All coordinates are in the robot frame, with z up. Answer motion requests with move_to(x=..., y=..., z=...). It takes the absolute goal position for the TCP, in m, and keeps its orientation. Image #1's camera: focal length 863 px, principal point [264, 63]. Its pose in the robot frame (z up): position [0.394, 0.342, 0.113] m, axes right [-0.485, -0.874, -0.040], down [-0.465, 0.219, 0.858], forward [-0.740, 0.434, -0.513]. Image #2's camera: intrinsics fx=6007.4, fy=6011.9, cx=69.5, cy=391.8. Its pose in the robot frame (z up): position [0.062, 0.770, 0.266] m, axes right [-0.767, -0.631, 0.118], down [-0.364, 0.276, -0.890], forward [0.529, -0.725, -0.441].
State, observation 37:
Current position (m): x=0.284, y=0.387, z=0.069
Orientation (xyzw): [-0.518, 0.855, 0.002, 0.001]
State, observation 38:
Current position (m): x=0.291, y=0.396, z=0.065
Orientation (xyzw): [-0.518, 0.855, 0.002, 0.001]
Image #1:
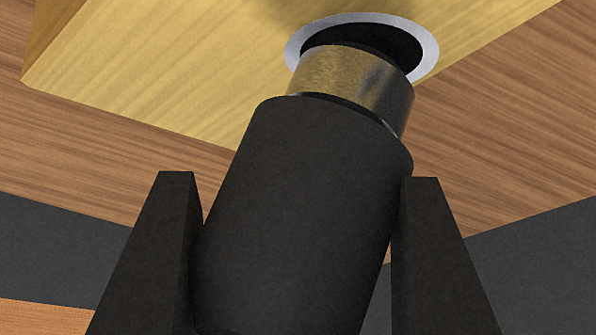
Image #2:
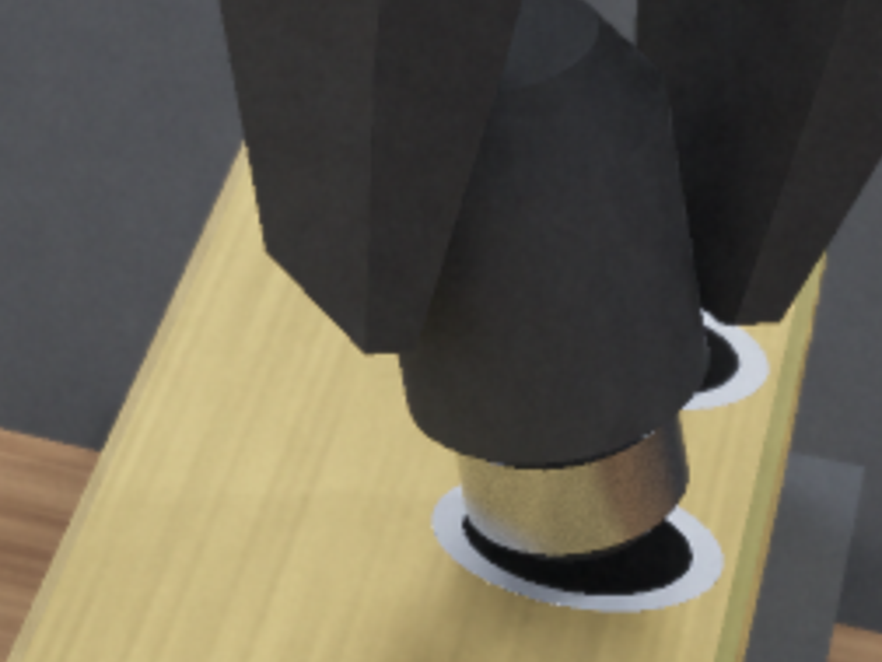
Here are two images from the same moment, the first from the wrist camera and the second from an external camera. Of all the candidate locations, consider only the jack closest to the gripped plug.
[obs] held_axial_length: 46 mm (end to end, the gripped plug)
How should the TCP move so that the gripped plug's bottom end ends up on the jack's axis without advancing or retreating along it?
move_to(x=0.291, y=0.396, z=0.065)
